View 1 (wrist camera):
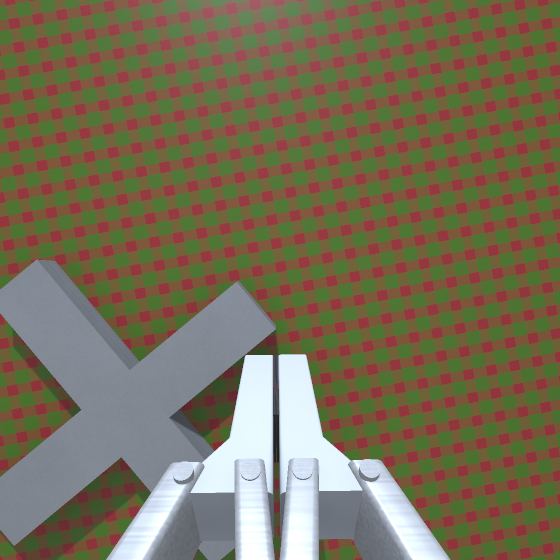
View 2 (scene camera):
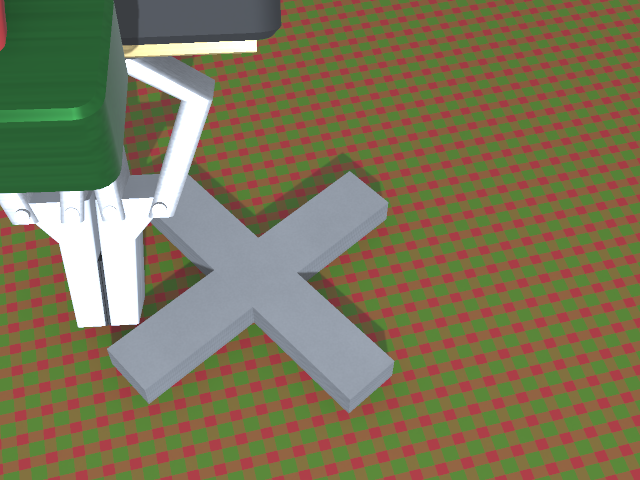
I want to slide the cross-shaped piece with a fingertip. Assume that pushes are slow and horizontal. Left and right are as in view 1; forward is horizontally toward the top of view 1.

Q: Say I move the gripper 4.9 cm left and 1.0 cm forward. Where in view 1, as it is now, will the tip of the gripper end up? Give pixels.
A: (129, 349)

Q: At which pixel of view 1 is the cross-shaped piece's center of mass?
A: (131, 408)

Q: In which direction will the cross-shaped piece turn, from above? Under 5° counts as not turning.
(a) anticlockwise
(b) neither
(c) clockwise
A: a
